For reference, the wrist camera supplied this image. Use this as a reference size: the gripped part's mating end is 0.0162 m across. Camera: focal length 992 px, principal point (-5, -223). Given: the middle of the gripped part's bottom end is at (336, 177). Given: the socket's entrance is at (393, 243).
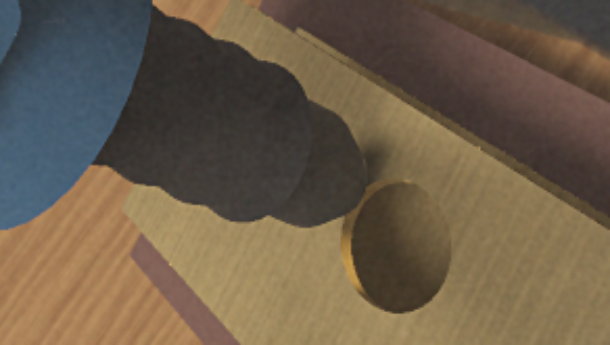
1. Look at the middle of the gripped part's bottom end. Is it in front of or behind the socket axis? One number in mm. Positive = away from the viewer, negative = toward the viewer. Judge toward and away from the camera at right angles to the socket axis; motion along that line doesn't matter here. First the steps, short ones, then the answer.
Leading end at (336, 177), socket at (393, 243)
Gap along the axis ≈ 2.5 mm
Pushed straight in, it lands at (347, 182)
Its miss has a component of 59.5 px away from the viewer
Scale that way ≈ 6.56 px/mm
Offset = 59.5 / 6.56 = 9.1 mm
Answer: 9.1
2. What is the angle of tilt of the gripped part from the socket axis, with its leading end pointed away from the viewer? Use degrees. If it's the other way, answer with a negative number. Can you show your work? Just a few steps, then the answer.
Leading end at (336, 177)
50 mm back along its center line: (57, 53)
If it were straight, that would be at (63, 68)
The difference has a component of 11.2 px away from the viewer
At about 5.0 px/mm, that's 11.2 / 5.0 = 2.2 mm
Its tail end leans asin(2.2 / 50) = 3° that way, so its leading end points toward the viewer
Answer: -3
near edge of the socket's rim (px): (449, 266)
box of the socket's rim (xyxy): [340, 178, 450, 313]
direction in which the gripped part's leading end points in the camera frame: [0.80, 0.45, 0.39]
